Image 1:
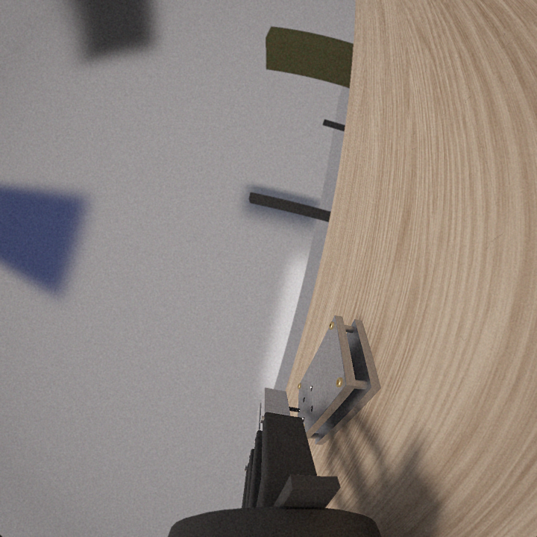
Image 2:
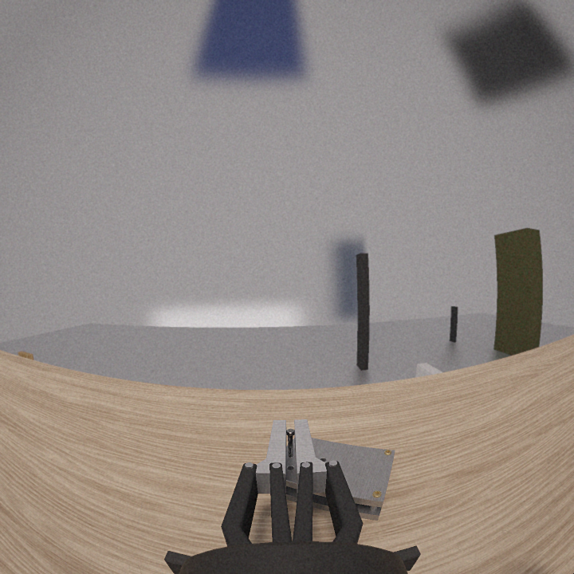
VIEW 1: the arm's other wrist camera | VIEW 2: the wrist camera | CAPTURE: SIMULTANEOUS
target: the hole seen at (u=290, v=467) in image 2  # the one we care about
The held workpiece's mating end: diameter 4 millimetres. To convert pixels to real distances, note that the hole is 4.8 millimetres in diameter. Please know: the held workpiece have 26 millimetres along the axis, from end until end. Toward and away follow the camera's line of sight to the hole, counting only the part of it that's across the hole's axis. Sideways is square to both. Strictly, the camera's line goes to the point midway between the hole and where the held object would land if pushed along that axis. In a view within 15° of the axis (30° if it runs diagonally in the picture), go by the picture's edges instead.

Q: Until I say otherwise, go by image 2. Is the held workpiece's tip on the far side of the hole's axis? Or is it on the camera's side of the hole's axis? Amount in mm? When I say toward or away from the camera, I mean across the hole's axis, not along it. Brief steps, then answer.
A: Image 2: tip at (290, 456), hole at (290, 467)
Image 1: tip at (299, 410), hole at (303, 419)
Let g be the gap along the axis, d the offset away from image 2's camera, and s the offset to the right in image 2
s ≈ 0.1 mm
In image 2 it looks 9.5 mm out along the axis: 0.75 g + 0.66 d = 9.5
In image 1 it looks 4.4 mm out along the axis: 0.96 g + 0.22 d - 0.16 s = 4.4
Solving: g = 1.8 mm, d = 12.4 mm
So: 12.4 mm to the far side
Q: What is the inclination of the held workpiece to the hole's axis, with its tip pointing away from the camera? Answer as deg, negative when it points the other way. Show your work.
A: If it were straight, the held workpiece would be seen about 51° from end-on
It's seen about 51° from end-on
Its back end leans 51 - 51 = 0°
So: 0
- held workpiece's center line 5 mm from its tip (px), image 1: (293, 409)
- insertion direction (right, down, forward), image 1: [0.97, 0.23, -0.02]
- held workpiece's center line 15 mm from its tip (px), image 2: (290, 441)
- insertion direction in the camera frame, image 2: [0.03, 1.00, 0.01]
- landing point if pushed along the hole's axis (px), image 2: (290, 457)
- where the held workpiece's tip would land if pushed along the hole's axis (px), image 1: (301, 410)
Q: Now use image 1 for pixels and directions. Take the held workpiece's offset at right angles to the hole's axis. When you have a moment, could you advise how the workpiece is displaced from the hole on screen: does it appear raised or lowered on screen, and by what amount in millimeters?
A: Raised, 7.0 mm
